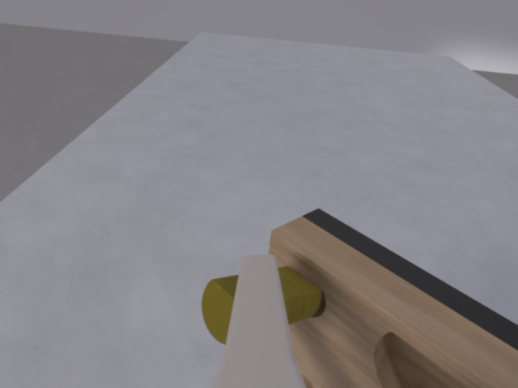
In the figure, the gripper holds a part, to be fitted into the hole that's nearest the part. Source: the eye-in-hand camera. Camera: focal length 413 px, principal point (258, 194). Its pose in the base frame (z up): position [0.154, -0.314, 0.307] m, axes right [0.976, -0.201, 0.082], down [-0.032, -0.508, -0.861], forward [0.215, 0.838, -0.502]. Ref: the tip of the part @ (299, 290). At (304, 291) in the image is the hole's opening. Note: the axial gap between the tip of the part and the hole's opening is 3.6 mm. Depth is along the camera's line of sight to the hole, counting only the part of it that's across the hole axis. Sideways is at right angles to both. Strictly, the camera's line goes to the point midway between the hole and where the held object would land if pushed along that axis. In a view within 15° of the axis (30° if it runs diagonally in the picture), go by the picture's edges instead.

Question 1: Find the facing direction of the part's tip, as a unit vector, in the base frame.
[0.82, 0.47, -0.32]
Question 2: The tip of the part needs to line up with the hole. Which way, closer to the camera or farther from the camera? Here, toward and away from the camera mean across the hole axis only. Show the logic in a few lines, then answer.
Tip at (299, 290), hole at (304, 291)
Gap along the axis ≈ 3.6 mm
Pushed straight in, it lands at (305, 286)
Its miss has a component of 3.4 px closer to the camera
Scale that way ≈ 1.52 px/mm
Offset = 3.4 / 1.52 = 2.2 mm
Answer: Farther
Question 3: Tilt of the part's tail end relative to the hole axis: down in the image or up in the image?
Up
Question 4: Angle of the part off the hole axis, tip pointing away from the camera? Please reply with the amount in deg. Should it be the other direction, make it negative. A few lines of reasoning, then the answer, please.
If it were straight, the part would be seen about 54° from end-on
It's seen about 39° from end-on
Its tail end leans 54 - 39 = 15° closer to the camera, so its tip points farther from the camera
Answer: 15
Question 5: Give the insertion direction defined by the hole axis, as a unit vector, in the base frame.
[0.86, 0.50, 0.00]
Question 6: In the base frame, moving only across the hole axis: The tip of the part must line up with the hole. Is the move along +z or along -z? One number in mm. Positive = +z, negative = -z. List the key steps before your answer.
Move down in the image ≈ 1.4 mm, along [0.42, -0.73, -0.54]
Move farther from the camera ≈ 2.2 mm, along [-0.27, 0.47, -0.84]
z: 1.4 × -0.54 + 2.2 × -0.84 = -2.6 mm
Answer: -2.6
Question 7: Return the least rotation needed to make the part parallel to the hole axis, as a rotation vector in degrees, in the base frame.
[10, -16, 1]
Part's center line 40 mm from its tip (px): (222, 310)
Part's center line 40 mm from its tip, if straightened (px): (216, 342)
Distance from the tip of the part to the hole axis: 2.6 mm
